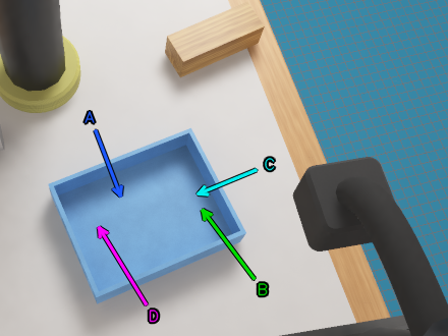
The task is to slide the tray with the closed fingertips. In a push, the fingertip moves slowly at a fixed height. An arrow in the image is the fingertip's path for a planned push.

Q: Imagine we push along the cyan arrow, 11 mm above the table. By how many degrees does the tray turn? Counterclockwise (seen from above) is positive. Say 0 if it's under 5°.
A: 0
